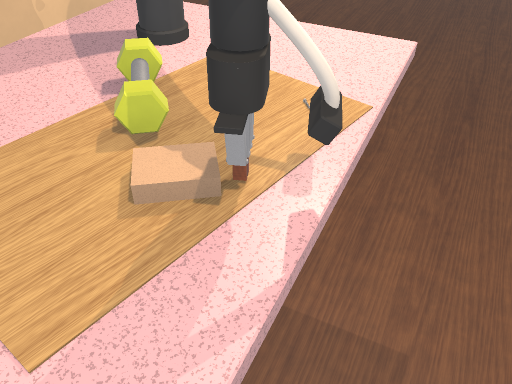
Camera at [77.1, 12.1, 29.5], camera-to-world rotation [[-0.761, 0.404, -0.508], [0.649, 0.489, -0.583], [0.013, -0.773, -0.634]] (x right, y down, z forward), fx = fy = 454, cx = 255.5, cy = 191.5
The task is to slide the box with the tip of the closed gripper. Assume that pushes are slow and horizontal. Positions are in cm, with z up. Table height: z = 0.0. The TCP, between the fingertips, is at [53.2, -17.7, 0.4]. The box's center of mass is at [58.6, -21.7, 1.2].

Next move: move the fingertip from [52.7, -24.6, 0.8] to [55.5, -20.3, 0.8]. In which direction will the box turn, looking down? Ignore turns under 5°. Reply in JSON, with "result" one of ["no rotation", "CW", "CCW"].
{"result": "CW"}
